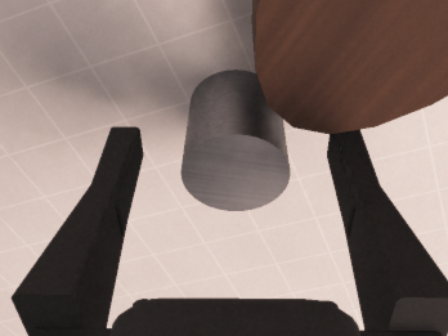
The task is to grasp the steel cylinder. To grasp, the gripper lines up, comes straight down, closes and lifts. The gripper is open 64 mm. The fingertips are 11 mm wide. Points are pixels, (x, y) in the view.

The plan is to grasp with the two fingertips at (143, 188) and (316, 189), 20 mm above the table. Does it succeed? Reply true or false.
false
